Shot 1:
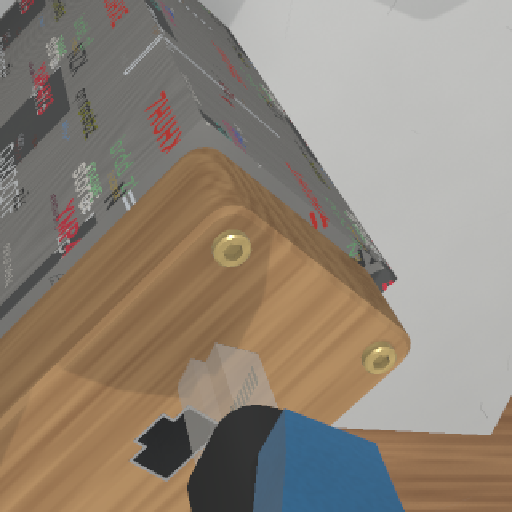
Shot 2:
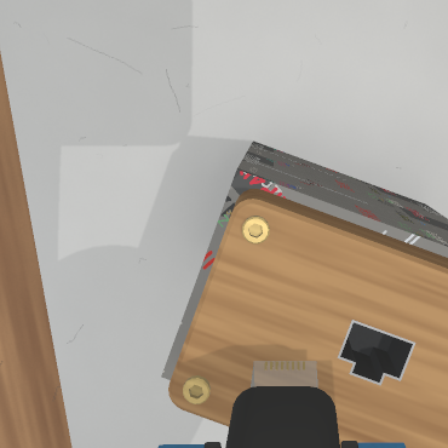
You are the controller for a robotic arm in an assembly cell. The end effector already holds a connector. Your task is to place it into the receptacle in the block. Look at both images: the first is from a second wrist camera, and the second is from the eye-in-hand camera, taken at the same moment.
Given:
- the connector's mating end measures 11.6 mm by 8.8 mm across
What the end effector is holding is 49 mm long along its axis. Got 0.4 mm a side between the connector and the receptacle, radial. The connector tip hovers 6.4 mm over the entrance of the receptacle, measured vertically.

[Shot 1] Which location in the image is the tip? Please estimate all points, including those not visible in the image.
[219, 380]
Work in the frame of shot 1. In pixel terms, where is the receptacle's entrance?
[177, 443]
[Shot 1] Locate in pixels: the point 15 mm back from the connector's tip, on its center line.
[242, 457]
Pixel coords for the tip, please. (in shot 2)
[285, 377]
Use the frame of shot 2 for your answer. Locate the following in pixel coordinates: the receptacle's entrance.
[376, 350]
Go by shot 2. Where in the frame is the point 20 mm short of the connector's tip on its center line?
[283, 432]
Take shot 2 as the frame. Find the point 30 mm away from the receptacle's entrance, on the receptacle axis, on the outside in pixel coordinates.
[404, 417]
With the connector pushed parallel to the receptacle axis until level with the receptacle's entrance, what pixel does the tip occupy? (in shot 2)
[284, 364]
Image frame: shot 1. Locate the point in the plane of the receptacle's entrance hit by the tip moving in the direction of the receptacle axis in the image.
[209, 350]
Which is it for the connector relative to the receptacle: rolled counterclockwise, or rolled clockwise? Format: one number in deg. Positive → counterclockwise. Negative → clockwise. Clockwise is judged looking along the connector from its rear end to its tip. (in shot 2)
21
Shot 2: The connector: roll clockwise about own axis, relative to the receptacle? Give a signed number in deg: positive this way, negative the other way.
-21
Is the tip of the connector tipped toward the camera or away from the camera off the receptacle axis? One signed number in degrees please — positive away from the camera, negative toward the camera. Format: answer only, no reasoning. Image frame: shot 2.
-3
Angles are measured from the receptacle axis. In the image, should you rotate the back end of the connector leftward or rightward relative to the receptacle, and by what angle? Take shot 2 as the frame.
Rightward, 2°
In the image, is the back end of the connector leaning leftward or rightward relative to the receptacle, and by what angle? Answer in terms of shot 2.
Leftward, 2°
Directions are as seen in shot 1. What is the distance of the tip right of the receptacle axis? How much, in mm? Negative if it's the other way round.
8.5
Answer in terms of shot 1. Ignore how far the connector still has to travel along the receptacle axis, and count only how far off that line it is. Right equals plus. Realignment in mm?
-8.5 mm
